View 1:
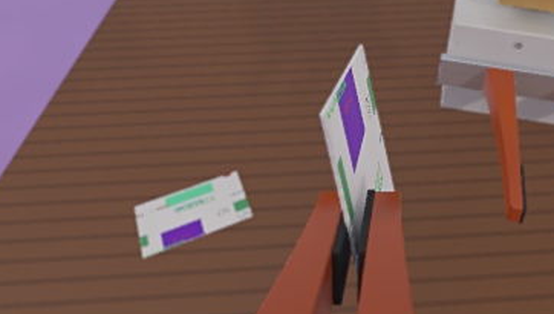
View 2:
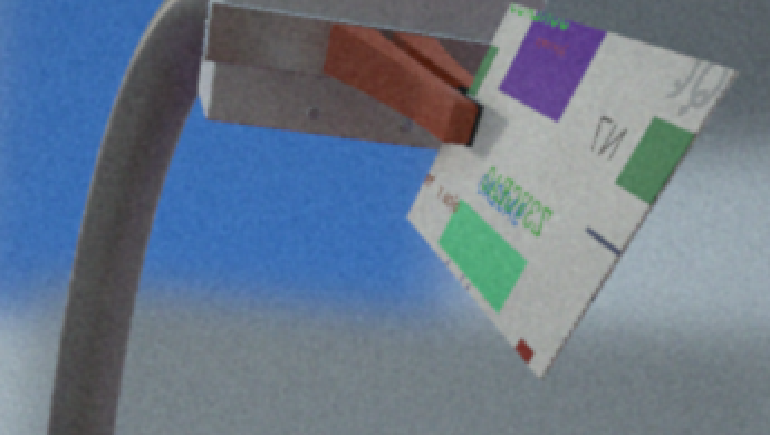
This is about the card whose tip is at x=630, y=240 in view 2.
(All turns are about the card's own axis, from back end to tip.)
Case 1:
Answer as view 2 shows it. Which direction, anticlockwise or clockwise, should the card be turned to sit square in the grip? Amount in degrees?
11° anticlockwise
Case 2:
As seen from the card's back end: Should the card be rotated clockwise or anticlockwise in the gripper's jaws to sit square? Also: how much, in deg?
11° clockwise
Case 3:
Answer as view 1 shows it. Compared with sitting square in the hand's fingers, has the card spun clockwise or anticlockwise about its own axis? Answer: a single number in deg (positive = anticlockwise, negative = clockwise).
11
